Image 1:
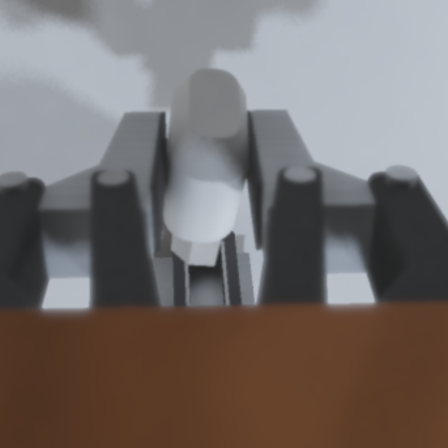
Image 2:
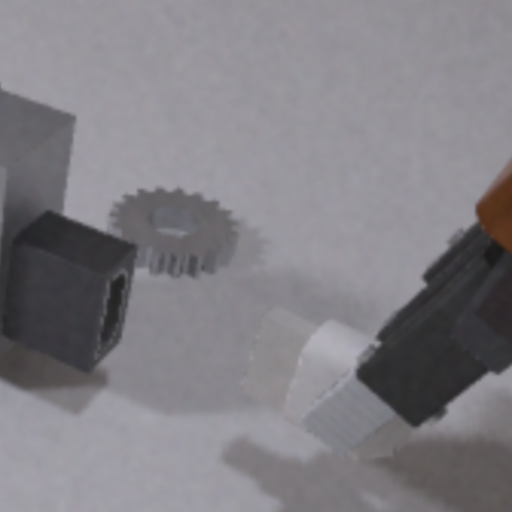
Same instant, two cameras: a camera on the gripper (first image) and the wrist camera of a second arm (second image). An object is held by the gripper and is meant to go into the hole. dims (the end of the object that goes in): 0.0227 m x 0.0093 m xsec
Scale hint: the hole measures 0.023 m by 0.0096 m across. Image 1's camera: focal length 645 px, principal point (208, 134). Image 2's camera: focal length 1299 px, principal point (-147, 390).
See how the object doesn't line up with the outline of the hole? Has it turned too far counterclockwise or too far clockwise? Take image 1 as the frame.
clockwise
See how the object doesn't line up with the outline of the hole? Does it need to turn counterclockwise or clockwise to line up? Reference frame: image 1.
counterclockwise
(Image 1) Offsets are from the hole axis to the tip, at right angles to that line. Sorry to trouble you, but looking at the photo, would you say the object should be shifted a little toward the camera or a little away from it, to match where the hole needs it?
away
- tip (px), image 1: (192, 220)
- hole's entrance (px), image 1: (206, 280)
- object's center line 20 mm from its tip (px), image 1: (202, 164)
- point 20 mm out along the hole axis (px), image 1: (205, 241)
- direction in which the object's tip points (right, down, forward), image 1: [-0.12, 0.66, 0.74]
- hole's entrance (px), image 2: (112, 310)
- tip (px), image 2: (261, 345)
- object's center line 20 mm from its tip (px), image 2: (337, 385)
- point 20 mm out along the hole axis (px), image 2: (184, 341)
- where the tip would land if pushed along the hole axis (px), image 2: (121, 288)
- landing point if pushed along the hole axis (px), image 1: (196, 299)
